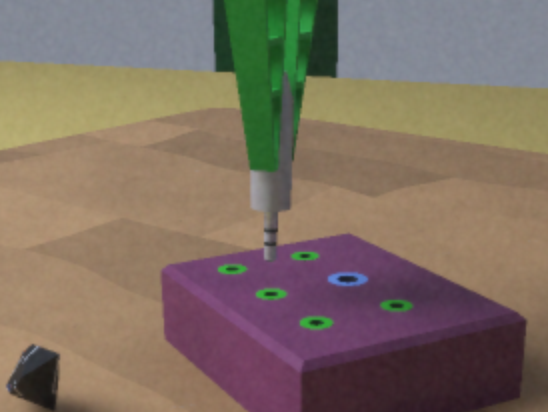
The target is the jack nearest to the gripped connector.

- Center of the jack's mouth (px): (271, 294)
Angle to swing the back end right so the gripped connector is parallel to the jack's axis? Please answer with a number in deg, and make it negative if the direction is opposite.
-2
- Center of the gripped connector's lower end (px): (270, 260)
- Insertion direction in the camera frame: [0.02, 0.92, 0.39]
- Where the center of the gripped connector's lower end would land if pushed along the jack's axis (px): (270, 298)
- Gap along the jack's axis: 0.0107 m
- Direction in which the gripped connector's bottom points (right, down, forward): [-0.01, 0.94, 0.35]
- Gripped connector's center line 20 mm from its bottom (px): (271, 184)
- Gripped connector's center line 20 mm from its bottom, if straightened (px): (269, 185)
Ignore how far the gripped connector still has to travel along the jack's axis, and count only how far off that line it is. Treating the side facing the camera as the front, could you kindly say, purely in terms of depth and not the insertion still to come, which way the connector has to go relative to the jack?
Toward the back
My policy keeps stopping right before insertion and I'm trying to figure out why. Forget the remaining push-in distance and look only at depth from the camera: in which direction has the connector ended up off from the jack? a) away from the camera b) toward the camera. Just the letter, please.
b
